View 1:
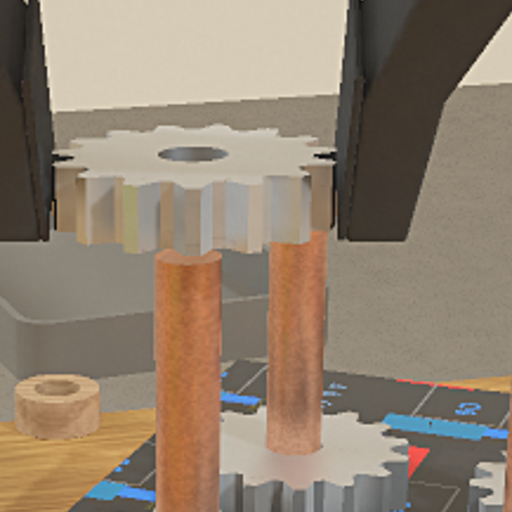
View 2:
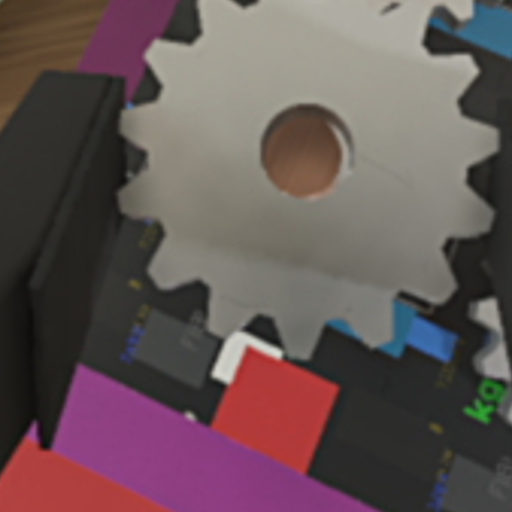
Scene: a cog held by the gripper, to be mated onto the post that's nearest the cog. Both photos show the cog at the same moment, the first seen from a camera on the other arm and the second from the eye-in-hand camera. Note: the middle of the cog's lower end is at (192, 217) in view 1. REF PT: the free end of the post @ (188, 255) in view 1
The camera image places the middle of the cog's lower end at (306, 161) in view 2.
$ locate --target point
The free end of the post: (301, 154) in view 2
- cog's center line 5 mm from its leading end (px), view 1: (192, 182)
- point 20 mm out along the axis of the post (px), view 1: (189, 114)
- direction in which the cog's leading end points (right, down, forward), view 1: [0.03, 0.94, 0.34]
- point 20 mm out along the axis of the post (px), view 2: (302, 129)
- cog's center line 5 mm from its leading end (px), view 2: (306, 155)
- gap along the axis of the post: 5.8 mm
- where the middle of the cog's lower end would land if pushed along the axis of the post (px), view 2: (306, 167)
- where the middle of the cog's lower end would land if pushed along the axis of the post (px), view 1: (192, 258)
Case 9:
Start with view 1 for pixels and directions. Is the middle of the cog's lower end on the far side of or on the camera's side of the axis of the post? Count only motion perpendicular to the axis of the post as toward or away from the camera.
camera's side
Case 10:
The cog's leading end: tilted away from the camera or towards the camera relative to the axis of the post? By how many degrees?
0.0°
